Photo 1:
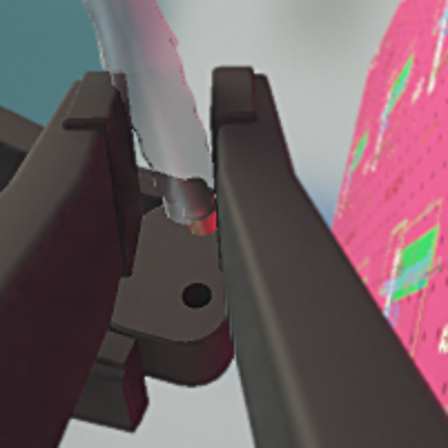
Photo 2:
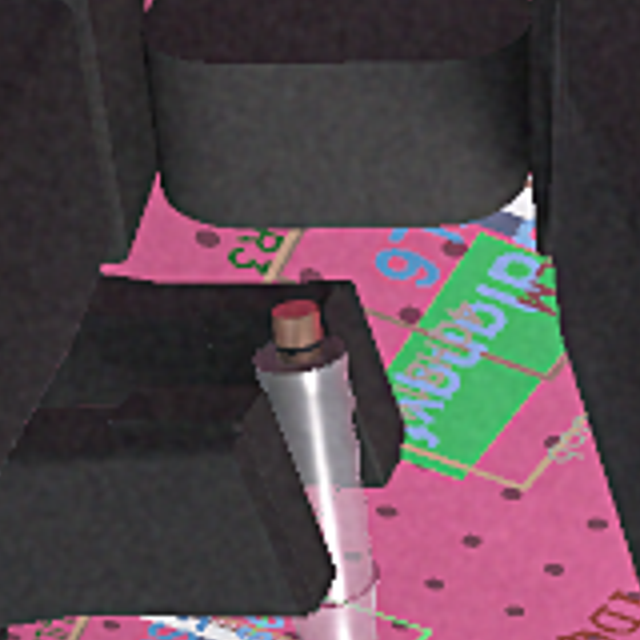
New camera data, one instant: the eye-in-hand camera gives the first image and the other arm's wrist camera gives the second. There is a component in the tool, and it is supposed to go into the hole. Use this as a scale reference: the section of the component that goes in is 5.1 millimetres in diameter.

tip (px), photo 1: (205, 225)
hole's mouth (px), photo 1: (196, 295)
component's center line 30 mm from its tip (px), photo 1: (145, 67)
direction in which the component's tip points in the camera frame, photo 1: [0.23, 0.79, 0.57]
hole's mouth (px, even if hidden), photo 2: (299, 123)
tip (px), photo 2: (294, 309)
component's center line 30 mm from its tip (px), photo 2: (327, 559)
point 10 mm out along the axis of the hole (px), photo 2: (306, 210)
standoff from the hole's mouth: 25.7 mm
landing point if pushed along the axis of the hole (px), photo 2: (276, 100)
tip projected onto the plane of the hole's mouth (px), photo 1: (214, 313)
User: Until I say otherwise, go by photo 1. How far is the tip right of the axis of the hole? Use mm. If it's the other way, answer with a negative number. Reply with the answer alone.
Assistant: 2.9
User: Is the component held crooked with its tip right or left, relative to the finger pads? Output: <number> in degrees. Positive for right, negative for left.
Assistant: 12
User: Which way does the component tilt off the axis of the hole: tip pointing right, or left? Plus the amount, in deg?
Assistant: right, 11°
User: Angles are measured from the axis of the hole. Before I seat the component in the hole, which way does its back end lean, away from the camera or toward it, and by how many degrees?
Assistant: Away from the camera, by 11 degrees.
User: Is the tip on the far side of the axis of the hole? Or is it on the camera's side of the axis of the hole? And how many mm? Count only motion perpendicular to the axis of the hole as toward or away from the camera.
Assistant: camera's side, 4.5 mm
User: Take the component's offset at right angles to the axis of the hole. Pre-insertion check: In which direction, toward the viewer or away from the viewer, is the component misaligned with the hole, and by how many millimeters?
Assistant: Toward the viewer, 4.5 mm
